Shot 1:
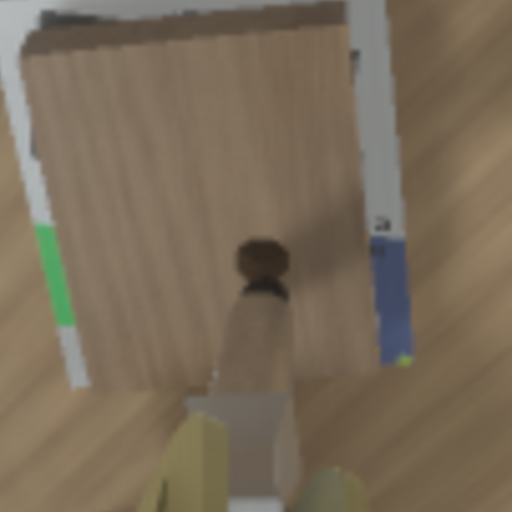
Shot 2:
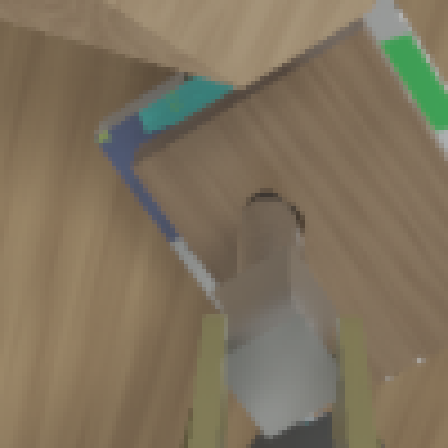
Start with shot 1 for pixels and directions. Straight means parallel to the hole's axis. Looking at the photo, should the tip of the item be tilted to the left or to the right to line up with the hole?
To the left.
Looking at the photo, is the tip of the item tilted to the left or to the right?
To the right.
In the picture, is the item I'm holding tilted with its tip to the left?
No
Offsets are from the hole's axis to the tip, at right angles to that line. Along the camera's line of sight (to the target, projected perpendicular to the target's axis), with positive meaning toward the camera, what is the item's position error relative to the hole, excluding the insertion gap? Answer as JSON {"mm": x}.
{"mm": -4.4}
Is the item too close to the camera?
No.
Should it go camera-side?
Yes.
